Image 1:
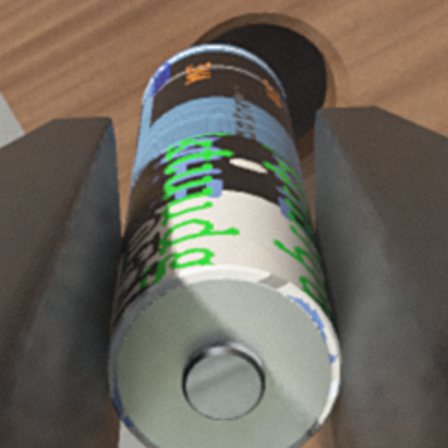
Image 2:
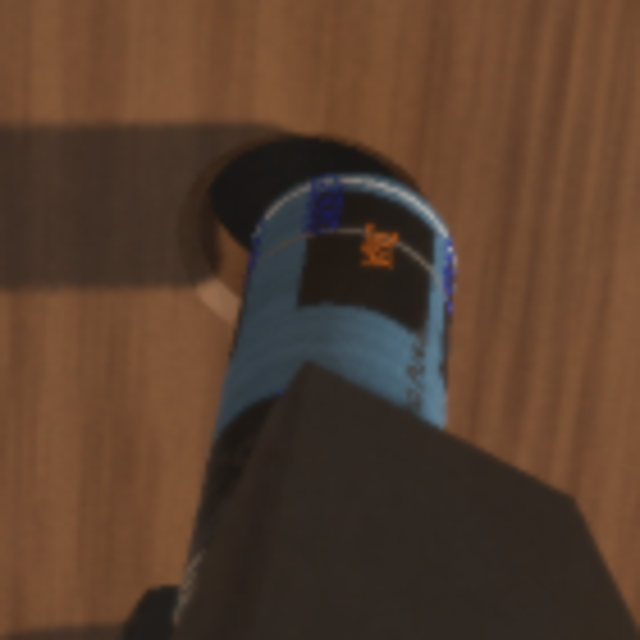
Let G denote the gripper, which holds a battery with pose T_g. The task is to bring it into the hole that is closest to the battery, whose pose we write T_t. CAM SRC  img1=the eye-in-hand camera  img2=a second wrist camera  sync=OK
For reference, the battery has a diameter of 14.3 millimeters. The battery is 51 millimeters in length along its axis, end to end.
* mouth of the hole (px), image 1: [260, 103]
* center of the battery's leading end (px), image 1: [213, 114]
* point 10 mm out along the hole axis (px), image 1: [271, 131]
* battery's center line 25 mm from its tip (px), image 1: [217, 213]
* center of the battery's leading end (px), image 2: [353, 259]
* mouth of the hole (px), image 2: [307, 242]
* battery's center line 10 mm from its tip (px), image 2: [342, 338]
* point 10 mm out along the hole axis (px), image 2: [296, 324]
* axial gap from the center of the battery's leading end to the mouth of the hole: 7.6 mm
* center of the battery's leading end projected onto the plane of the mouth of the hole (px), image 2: [359, 198]
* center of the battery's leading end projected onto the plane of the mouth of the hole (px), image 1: [208, 94]

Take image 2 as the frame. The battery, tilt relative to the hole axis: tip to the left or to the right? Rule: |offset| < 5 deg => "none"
none

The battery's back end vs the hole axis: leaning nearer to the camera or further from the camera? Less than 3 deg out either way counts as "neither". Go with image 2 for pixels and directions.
nearer

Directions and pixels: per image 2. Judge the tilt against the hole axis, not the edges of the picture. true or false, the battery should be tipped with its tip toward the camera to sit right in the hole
true

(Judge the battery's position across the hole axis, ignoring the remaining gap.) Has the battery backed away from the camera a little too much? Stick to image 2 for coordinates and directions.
No

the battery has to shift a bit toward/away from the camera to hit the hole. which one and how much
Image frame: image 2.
away, 4.3 mm

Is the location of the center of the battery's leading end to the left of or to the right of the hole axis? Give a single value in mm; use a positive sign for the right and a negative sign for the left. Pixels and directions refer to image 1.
-4.8
